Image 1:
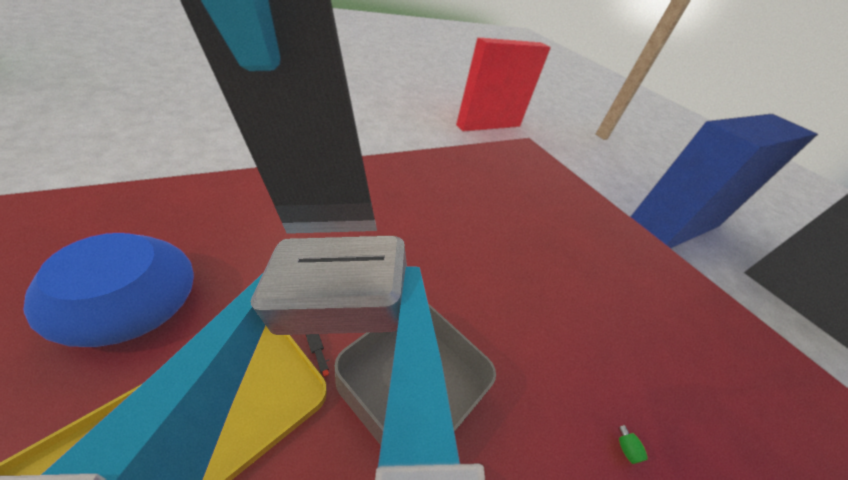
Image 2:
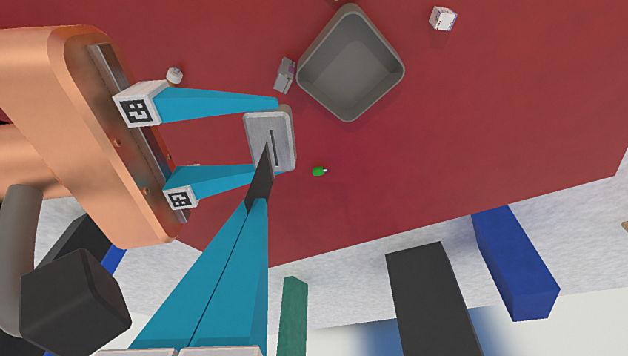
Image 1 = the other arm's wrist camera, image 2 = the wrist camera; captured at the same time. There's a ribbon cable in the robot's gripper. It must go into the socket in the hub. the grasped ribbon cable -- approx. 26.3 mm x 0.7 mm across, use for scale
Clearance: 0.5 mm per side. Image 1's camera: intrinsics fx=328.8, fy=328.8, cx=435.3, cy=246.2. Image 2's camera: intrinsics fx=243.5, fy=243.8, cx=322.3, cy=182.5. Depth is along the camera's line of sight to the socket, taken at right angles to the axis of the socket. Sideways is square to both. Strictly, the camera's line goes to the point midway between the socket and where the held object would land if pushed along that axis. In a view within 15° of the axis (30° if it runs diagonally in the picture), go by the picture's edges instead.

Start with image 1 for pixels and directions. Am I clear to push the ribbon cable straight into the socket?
Yes. It's lined up and straight, so slide it straight in.
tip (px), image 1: (331, 231)
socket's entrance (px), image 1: (341, 258)
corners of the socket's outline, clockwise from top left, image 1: (299, 258), (384, 255), (383, 259), (297, 262)
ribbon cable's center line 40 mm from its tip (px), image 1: (284, 87)
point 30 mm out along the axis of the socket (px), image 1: (314, 177)
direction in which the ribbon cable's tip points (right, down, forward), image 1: [0.02, 0.71, 0.70]
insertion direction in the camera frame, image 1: [0.02, 0.71, 0.70]
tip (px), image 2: (271, 158)
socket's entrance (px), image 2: (274, 149)
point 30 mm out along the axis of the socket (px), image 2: (266, 174)
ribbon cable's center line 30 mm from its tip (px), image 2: (262, 186)
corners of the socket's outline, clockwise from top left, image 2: (269, 130), (272, 130), (278, 166), (275, 166)
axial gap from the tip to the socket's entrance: 11.8 mm
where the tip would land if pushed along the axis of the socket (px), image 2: (274, 149)
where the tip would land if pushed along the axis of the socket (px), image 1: (341, 258)
